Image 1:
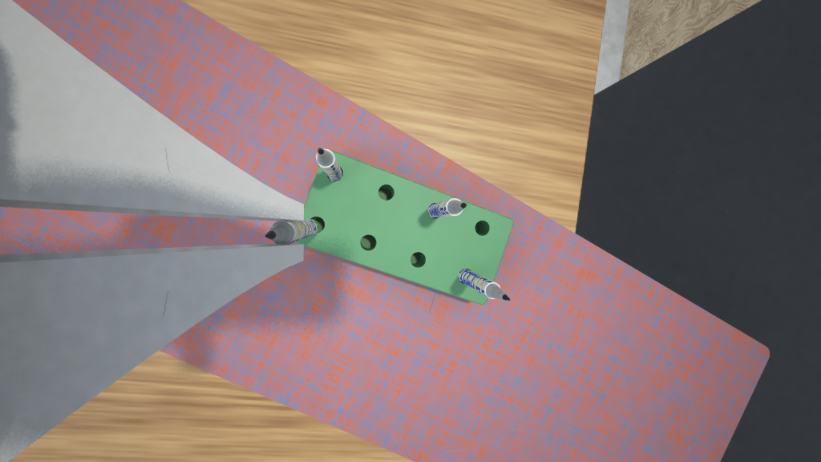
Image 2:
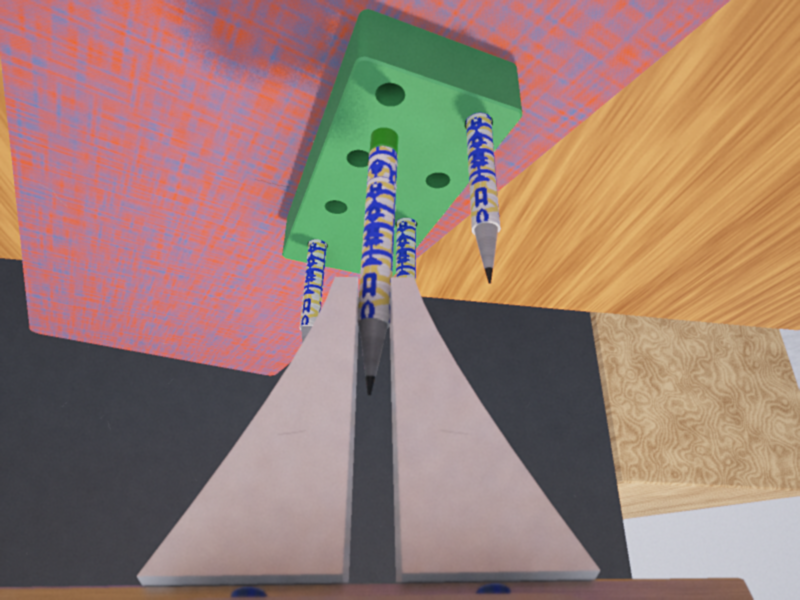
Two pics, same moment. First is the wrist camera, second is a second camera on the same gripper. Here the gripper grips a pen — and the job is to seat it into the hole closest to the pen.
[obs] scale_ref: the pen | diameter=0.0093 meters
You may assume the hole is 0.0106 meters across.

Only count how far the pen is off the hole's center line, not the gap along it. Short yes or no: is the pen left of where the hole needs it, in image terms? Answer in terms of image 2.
Yes
